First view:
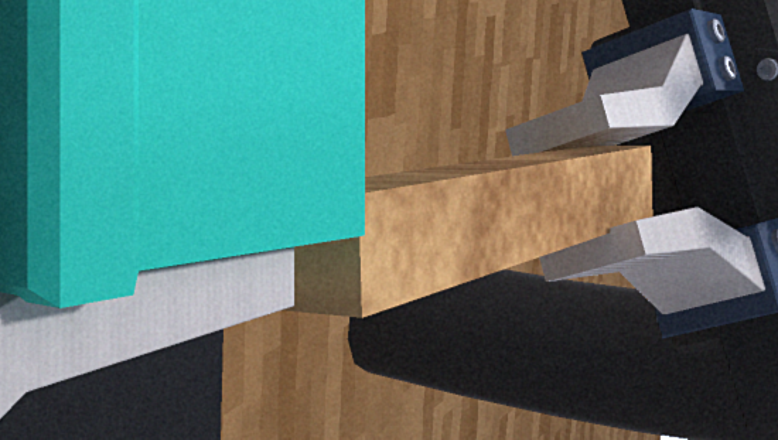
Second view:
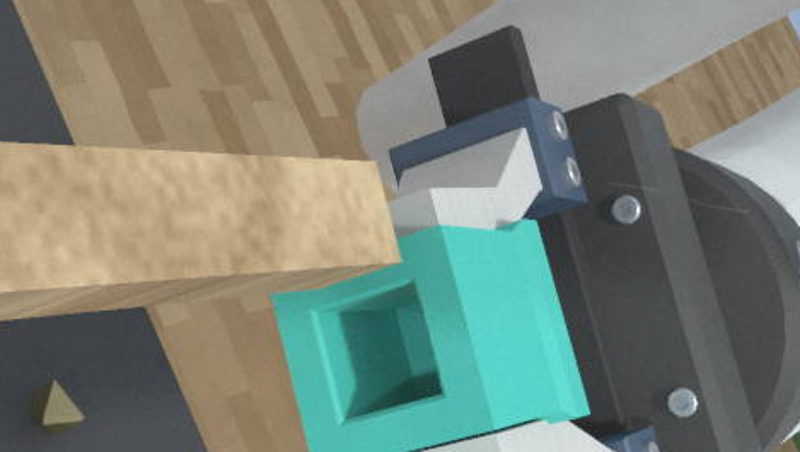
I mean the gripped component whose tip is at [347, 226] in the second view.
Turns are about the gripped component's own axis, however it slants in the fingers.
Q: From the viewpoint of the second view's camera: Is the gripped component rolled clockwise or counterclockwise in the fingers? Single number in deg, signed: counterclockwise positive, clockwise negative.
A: 17
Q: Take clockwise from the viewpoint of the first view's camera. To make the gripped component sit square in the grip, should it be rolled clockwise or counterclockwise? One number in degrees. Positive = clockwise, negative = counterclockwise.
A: -17
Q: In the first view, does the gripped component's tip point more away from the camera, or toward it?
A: toward
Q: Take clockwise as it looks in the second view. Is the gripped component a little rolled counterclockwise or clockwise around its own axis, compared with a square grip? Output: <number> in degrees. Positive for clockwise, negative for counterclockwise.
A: -17
